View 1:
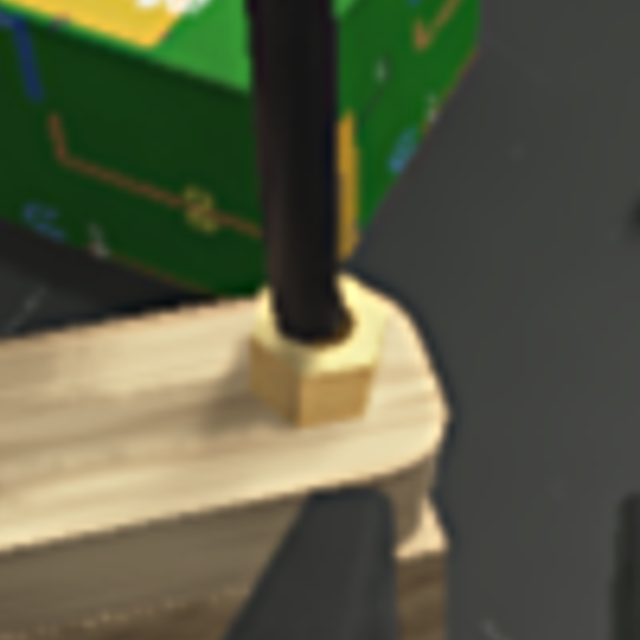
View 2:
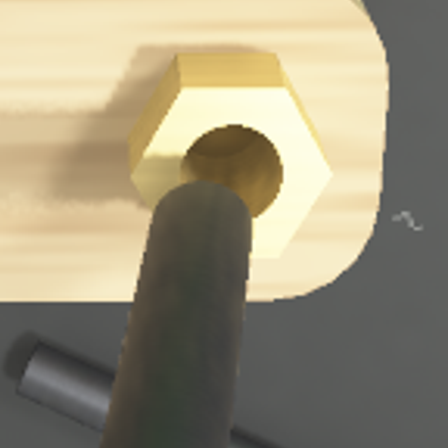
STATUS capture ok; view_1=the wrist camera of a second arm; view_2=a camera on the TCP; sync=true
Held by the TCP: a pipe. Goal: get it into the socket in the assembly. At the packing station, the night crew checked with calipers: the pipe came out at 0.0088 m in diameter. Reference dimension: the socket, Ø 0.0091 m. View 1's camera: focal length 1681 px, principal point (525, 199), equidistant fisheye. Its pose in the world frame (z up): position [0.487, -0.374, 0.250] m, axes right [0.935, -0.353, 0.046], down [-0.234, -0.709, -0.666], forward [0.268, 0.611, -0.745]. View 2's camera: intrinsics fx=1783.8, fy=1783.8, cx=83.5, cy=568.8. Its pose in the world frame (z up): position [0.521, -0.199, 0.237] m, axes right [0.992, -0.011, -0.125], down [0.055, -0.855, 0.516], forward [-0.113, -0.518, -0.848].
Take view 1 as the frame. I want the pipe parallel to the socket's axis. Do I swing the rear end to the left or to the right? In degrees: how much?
Right, 5°

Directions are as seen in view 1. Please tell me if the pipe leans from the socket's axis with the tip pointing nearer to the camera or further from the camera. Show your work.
If it were straight, the pipe would be seen about 40° from end-on
It's seen about 34° from end-on
Its rear end leans 40 - 34 = 6° nearer to the camera, so its tip points further from the camera
=> Further

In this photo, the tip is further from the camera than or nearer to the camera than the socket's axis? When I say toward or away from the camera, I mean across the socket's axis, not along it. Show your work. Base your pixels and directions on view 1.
View 1: tip at (307, 313), socket at (320, 321)
View 2: tip at (201, 229), socket at (231, 175)
Let g be the gap along the axis, d the offset away from view 1's camera, and s the offset to the right in view 1
s ≈ -1.6 mm
In view 1 it looks 0.8 mm out along the axis: 0.64 g + 0.77 d = 0.8
In view 2 it looks 3.8 mm out along the axis: 0.33 g - 0.79 d + 0.52 s = 3.8
Solving: g = 5.5 mm, d = -3.6 mm
=> Nearer
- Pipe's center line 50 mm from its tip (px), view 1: (291, 22)
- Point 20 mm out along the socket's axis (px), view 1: (332, 210)
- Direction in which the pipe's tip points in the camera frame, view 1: [-0.07, 0.61, 0.79]
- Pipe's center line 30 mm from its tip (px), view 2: (171, 406)
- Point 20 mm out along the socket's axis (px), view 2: (248, 260)
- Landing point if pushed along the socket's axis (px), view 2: (198, 207)
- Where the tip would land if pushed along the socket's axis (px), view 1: (304, 343)
